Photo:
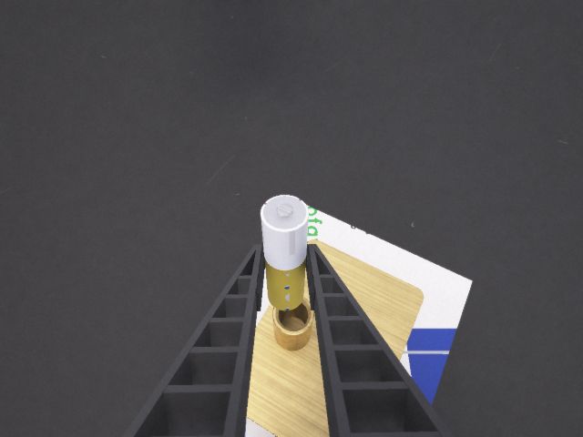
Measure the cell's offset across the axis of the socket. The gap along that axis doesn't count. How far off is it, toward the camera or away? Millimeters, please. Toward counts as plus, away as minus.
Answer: +6.0 mm
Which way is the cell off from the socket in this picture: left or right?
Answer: left
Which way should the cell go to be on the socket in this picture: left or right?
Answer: right
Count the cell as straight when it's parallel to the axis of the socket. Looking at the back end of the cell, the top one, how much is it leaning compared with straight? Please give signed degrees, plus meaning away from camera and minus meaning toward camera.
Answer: +7.8°
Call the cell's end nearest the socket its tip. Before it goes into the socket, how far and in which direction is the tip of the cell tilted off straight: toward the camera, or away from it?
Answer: 7.8° toward the camera
